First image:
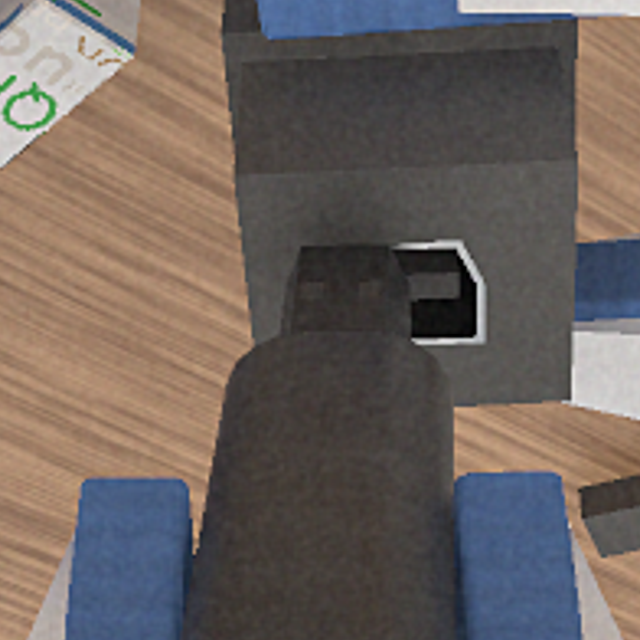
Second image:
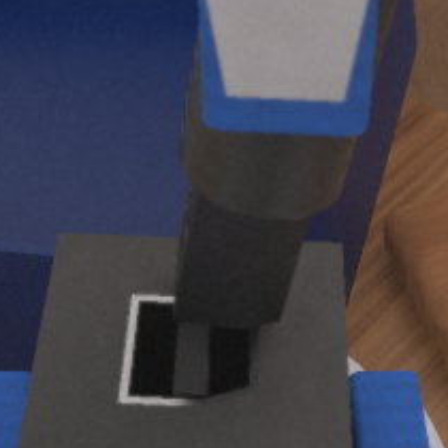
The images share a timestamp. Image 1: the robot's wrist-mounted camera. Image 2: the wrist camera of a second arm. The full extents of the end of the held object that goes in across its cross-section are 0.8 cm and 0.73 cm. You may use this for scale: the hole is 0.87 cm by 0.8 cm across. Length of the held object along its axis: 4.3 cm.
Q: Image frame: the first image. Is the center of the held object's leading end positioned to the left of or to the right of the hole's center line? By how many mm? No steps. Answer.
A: 4 mm left

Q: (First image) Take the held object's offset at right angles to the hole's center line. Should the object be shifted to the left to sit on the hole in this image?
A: No

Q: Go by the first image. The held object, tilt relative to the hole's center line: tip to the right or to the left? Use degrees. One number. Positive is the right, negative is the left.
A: 2

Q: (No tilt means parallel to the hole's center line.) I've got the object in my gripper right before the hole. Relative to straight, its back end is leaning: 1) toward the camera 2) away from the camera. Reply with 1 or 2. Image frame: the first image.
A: 1

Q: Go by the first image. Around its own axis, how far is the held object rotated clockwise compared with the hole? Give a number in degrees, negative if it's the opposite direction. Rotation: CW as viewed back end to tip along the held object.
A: 0

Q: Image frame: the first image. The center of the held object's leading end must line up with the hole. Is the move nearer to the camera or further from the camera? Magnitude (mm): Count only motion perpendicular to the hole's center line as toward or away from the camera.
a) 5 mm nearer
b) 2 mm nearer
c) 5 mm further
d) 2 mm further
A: d

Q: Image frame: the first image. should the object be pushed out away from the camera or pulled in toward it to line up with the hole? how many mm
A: pushed out away from the camera, 2 mm
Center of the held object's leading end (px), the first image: (348, 291)
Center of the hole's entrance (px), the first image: (411, 295)
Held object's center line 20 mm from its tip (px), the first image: (332, 480)
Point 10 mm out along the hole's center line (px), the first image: (415, 399)
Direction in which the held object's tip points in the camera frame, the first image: [0.07, -0.42, 0.90]
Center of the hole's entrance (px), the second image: (191, 349)
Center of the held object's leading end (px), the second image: (227, 288)
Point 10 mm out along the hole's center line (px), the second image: (191, 245)
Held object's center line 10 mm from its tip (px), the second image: (254, 177)
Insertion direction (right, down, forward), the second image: [0.00, 0.78, 0.62]
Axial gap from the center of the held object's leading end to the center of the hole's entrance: 2 mm
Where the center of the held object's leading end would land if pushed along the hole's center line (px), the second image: (226, 306)
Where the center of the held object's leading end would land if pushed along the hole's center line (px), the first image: (348, 272)
